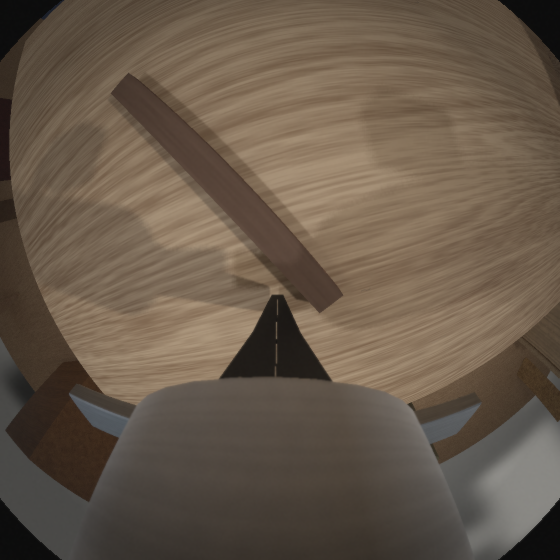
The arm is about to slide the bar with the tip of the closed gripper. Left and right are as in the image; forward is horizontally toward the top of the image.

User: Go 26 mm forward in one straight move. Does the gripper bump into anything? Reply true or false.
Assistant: true
